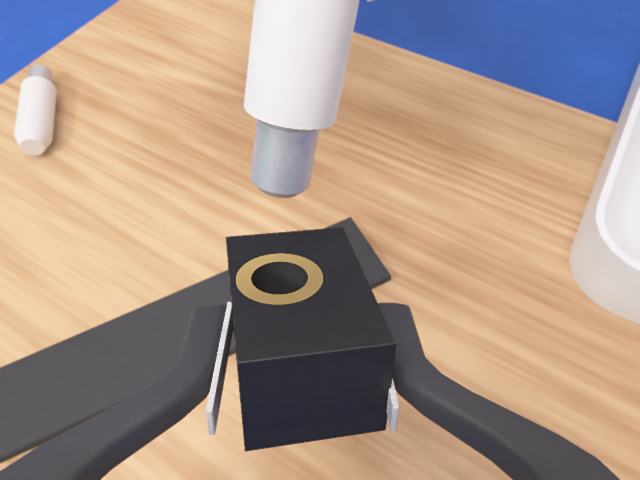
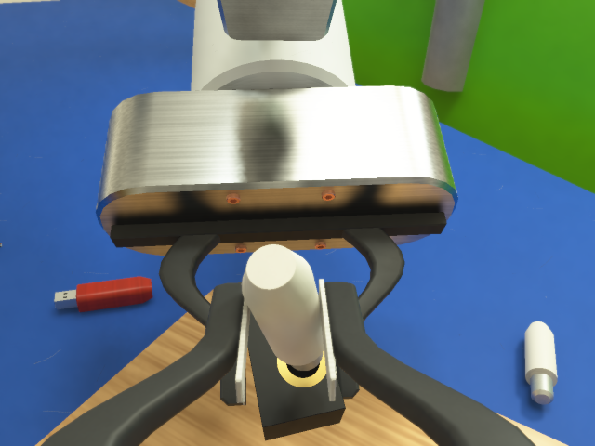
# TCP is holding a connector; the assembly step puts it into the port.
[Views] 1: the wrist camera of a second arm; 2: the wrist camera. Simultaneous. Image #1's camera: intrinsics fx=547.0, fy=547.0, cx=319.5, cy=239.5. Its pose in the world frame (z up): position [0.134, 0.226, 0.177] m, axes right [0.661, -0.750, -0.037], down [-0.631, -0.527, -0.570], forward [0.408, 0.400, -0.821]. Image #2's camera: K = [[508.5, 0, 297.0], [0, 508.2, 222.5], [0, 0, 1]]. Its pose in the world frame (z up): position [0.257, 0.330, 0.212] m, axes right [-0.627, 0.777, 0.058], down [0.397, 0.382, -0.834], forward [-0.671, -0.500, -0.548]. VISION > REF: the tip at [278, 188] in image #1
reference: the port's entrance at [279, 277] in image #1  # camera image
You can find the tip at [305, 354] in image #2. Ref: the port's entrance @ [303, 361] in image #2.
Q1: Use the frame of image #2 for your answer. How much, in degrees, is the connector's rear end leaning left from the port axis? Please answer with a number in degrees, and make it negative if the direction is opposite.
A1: +8.7

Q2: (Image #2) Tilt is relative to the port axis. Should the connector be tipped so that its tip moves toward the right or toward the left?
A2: Its tip should move toward the left.

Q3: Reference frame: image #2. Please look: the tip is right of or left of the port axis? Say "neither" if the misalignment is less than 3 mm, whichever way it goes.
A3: neither

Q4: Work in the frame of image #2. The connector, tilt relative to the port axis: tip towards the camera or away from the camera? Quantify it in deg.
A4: 1.1° away

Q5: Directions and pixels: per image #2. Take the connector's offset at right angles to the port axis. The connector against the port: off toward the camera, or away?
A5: toward the camera

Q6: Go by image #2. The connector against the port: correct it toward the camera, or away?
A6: away
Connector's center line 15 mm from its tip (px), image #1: [291, 105]
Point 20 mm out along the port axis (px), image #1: [277, 180]
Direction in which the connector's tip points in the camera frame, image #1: [-0.17, 0.84, 0.52]
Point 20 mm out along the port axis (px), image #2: [304, 338]
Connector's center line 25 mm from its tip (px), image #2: [292, 321]
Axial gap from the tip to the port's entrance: 17 mm
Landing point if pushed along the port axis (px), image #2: [303, 372]
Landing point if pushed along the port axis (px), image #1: [280, 267]

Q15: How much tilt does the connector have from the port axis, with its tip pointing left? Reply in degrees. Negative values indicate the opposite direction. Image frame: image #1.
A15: +8.8

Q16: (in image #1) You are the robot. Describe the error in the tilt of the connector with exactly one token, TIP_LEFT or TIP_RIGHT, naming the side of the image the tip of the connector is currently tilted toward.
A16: TIP_LEFT
